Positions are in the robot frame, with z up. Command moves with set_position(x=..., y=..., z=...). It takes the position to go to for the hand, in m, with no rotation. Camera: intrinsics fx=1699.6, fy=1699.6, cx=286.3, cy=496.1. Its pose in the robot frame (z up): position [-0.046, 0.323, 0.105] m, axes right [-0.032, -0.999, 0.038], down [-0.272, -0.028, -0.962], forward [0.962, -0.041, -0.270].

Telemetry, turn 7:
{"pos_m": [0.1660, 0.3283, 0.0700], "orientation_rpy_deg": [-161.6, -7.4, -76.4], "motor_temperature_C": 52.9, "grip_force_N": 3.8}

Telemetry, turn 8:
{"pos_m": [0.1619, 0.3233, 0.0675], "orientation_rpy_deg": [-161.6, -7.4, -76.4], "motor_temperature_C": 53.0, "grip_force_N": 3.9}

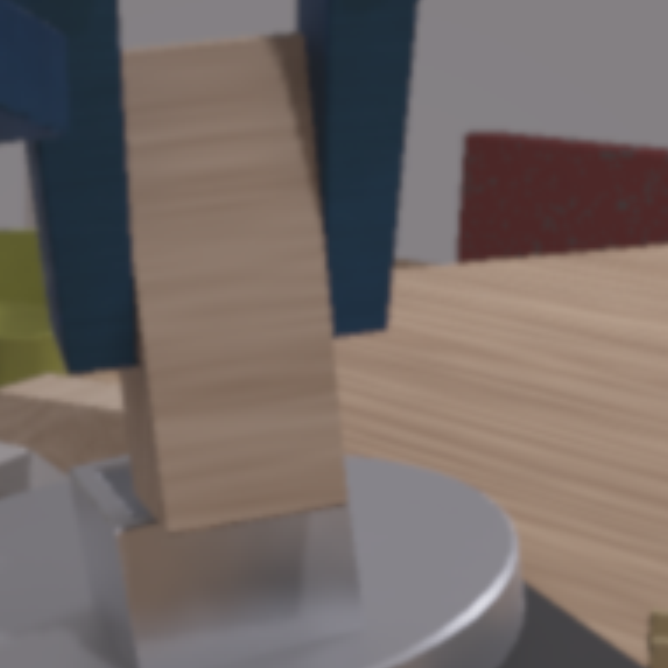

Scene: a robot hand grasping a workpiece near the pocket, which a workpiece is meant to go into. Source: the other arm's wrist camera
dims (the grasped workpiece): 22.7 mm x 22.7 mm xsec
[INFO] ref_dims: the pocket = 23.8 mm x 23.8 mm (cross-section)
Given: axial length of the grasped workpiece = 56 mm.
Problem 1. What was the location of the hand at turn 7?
[0.1660, 0.3283, 0.0700]
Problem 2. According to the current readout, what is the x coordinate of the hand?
0.1619
